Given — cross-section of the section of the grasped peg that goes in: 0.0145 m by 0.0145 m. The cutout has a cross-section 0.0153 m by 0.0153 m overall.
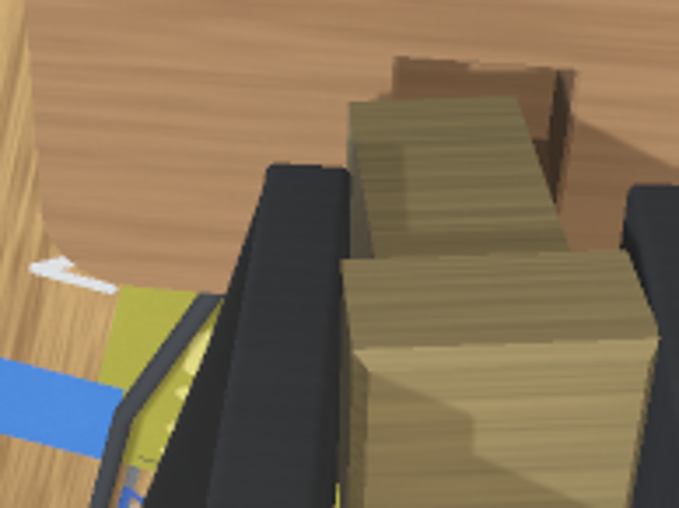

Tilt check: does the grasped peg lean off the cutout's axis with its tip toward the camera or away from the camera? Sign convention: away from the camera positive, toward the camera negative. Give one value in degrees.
-1
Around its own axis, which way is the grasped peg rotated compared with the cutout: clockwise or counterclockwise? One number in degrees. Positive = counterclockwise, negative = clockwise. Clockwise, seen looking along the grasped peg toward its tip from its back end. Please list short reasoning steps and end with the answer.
Across its tip, its midline runs from [346, 169] to [509, 164]
Matched to the cutout, that would run from [346, 167] to [509, 166]
So it's rolled about 2° counterclockwise
=> +2
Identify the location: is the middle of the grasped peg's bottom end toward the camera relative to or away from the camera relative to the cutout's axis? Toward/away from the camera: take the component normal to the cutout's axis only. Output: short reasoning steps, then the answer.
Tip at [428, 166], cutout at [478, 139]
Gap along the axis ≈ 2.8 mm
Pushed straight in, it lands at [428, 148]
Its miss has a component of 8.7 px away from the camera
Scale that way ≈ 9.16 px/mm
Offset = 8.7 / 9.16 = 0.9 mm
=> away
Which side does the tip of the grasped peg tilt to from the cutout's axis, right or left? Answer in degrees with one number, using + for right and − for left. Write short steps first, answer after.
Tip at [428, 166]
30 mm back along its center line: [489, 423]
If it were straight, that would be at [424, 421]
The difference has a component of 65.0 px right
At about 14.38 px/mm, that's 65.0 / 14.38 = 4.5 mm
Its back end leans asin(4.5 / 30) = 9° that way, so its tip points left
=> -9
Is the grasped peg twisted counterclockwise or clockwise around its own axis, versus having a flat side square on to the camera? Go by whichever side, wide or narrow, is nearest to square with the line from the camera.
clockwise
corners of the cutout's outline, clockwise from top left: [398, 60], [576, 73], [555, 214], [387, 200]
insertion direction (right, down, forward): [0.11, -0.49, 0.87]
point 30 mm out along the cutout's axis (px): [487, 383]
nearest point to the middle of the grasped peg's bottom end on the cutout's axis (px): [479, 158]
